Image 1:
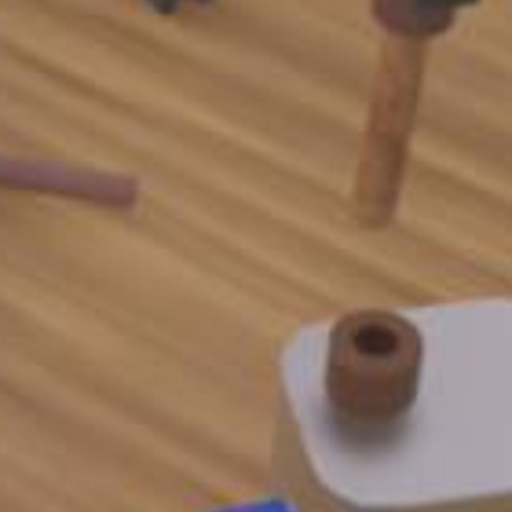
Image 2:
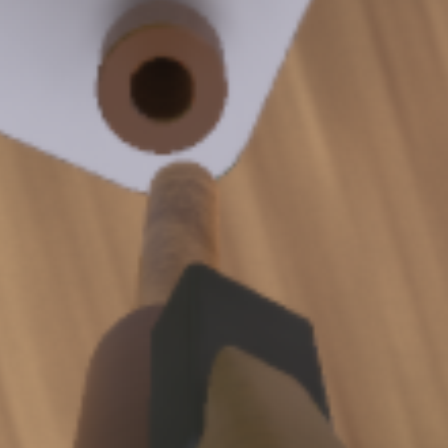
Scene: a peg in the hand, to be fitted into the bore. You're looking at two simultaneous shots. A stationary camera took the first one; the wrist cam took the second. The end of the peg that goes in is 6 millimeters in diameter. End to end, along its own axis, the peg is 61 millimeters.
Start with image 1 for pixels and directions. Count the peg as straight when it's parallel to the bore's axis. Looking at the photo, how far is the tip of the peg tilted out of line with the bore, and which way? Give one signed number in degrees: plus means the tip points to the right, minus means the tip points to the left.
-3°

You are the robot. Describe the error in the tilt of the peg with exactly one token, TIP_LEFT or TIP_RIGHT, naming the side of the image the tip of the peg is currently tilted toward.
TIP_LEFT

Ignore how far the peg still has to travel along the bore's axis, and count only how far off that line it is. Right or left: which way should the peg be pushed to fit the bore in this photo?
It should be pushed to the right.

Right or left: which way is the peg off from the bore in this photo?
It's off to the left.
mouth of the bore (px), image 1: (376, 339)
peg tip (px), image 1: (372, 214)
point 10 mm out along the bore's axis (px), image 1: (383, 285)
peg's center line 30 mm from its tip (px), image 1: (407, 37)
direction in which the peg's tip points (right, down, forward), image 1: [-0.04, 0.71, 0.71]
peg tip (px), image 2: (183, 197)
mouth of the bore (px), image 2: (161, 89)
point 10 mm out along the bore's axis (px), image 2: (161, 125)
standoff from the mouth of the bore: 22.3 mm
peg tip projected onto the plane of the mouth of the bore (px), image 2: (180, 106)
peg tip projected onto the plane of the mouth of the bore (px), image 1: (358, 338)

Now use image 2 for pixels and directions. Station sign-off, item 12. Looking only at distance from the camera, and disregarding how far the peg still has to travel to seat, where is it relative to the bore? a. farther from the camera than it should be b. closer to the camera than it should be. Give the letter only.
a

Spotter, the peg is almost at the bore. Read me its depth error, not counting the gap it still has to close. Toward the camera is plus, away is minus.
-1.7 mm
